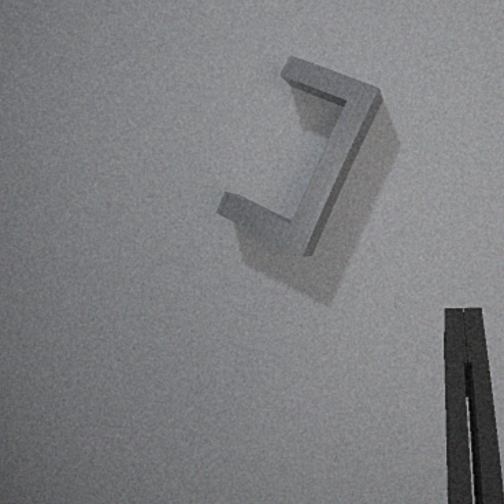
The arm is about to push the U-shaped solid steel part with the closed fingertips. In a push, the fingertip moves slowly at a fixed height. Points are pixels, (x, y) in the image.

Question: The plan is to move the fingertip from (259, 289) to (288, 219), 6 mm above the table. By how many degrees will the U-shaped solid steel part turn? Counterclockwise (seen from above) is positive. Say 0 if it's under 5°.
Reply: 0
